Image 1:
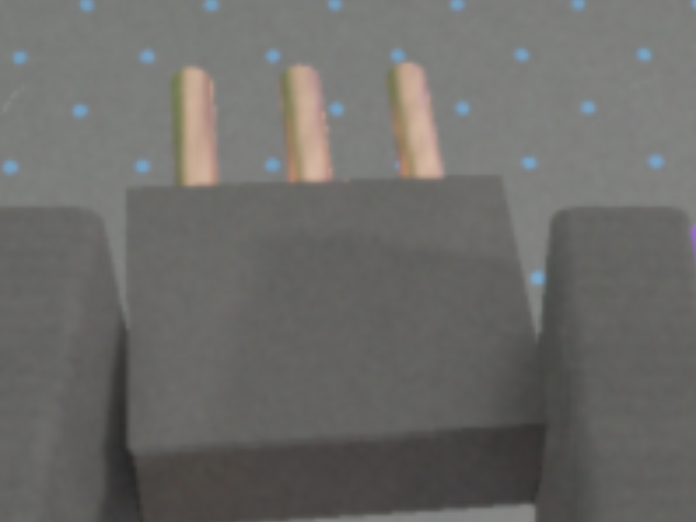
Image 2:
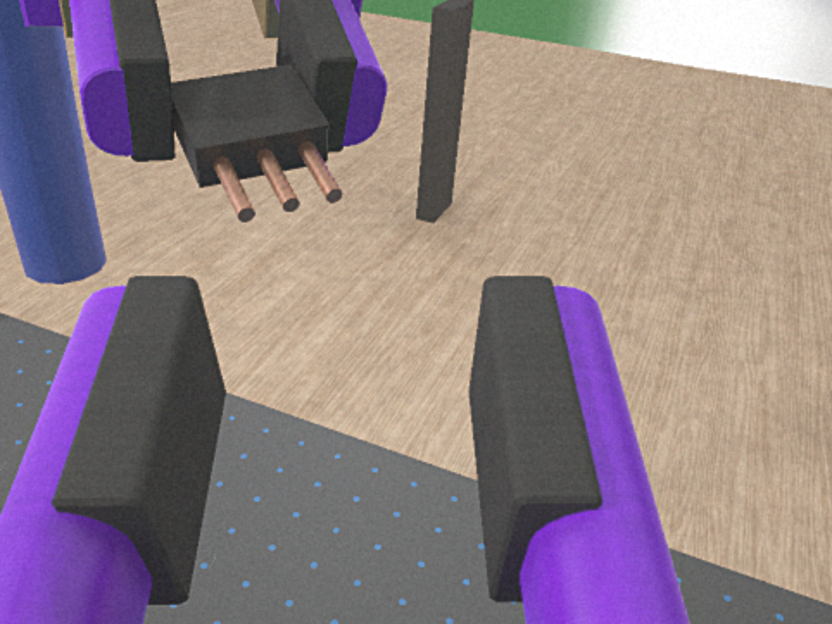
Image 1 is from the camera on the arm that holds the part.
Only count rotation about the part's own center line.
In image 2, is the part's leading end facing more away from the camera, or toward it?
Toward
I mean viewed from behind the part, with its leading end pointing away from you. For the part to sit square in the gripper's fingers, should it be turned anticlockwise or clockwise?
Anticlockwise
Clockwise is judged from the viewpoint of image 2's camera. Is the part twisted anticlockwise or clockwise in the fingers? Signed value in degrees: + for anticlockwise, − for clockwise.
4
